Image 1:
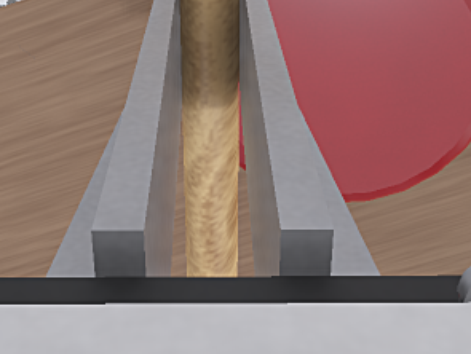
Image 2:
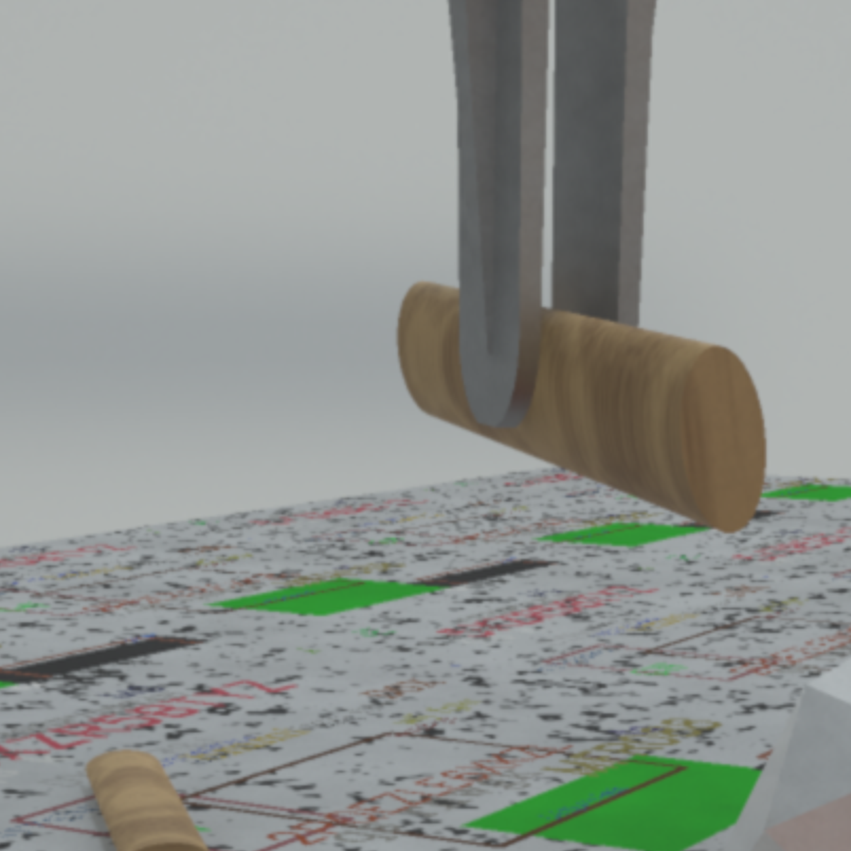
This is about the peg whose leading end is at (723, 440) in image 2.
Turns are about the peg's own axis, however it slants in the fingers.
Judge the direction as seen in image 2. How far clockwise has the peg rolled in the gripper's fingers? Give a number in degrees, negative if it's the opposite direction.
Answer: -9
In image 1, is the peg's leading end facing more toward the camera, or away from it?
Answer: Away
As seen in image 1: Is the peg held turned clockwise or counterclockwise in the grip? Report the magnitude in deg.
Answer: Clockwise, 9°
